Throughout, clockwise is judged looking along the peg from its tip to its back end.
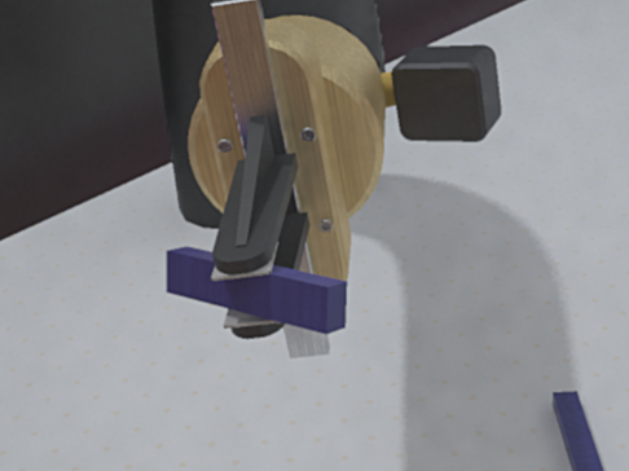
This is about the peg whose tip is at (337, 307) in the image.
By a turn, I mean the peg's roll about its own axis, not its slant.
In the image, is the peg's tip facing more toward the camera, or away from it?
Toward

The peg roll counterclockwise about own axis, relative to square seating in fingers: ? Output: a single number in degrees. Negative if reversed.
-19

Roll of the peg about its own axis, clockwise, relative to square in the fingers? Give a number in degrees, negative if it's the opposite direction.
+19
